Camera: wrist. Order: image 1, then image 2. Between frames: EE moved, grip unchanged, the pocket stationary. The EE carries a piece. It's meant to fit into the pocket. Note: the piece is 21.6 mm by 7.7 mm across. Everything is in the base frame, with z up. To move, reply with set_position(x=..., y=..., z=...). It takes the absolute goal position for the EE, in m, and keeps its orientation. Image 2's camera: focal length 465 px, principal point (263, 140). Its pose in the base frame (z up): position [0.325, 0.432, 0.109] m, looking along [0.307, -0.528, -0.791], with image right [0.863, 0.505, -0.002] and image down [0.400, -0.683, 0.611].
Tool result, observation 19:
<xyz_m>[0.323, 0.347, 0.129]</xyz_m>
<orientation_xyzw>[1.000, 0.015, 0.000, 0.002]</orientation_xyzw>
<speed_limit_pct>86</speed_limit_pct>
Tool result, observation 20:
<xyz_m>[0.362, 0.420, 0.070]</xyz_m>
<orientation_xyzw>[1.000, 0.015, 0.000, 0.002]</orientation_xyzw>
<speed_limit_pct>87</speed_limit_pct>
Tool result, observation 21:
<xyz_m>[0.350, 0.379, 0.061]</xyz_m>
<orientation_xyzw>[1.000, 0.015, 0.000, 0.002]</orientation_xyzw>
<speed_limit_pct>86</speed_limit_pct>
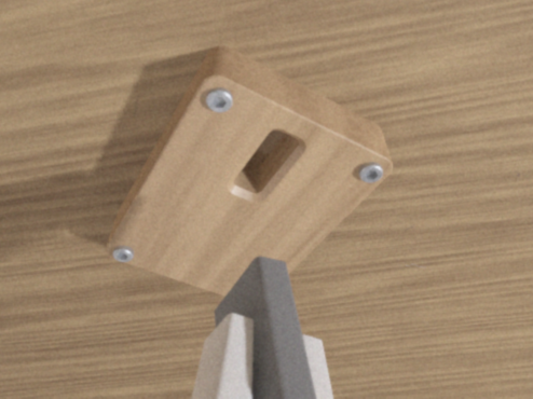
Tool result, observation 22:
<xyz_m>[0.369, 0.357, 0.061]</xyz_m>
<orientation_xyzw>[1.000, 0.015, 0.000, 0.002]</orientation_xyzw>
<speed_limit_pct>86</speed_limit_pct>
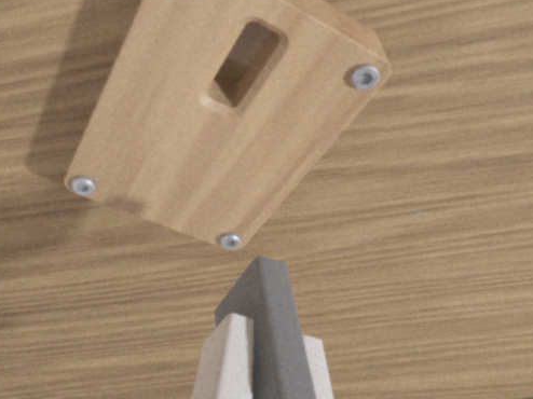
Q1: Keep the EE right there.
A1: set_position(x=0.369, y=0.357, z=0.061)
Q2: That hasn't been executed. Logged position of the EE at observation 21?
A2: [0.350, 0.379, 0.061]
